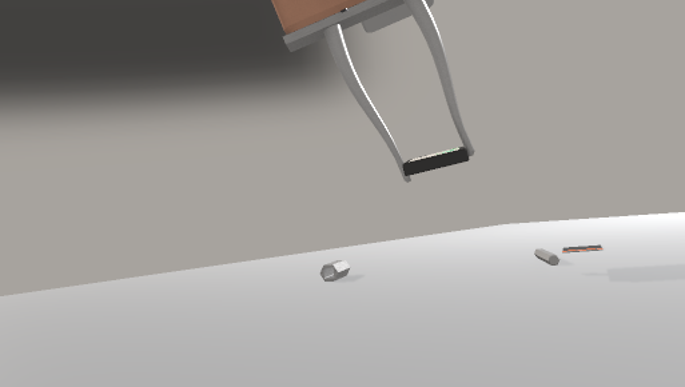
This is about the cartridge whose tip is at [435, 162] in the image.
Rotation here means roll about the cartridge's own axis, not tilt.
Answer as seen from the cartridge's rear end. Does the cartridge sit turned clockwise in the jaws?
no

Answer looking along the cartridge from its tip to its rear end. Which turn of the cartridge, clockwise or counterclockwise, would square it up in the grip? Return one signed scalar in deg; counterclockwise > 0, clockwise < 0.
8.8

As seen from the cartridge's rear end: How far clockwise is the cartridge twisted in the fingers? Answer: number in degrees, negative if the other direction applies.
-8.8
